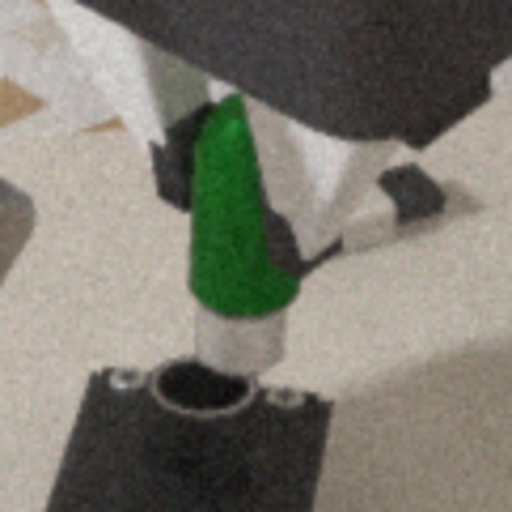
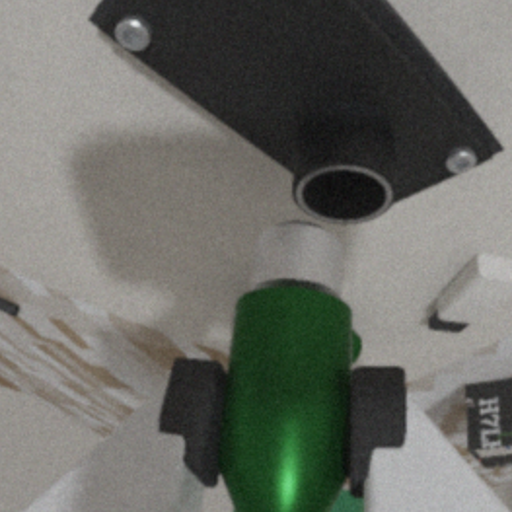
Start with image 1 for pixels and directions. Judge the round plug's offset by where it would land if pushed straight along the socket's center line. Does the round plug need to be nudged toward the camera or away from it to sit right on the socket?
Away from it

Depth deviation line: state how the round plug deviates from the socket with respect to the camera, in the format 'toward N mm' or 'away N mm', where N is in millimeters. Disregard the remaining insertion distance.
toward 5.0 mm

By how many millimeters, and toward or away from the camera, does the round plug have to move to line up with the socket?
5.0 mm away from the camera.

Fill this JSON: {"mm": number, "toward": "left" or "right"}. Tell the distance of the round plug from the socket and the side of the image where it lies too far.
{"mm": 5.5, "toward": "right"}

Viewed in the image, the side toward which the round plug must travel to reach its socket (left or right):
Left

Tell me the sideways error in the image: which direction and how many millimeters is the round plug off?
Right, 5.5 mm
